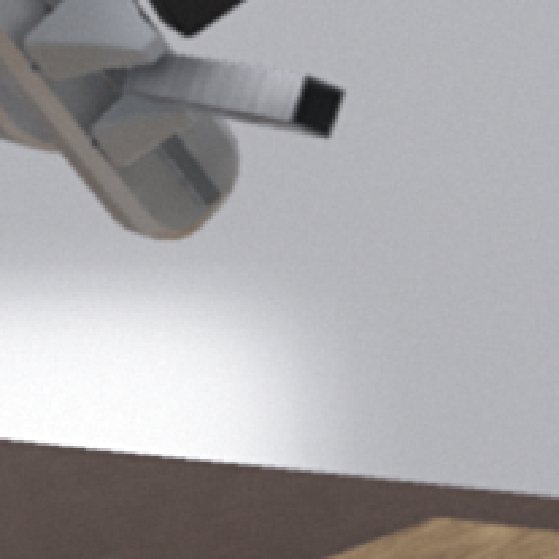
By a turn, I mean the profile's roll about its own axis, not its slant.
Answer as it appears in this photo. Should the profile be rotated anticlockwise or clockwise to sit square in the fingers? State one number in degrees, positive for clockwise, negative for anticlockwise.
28.7
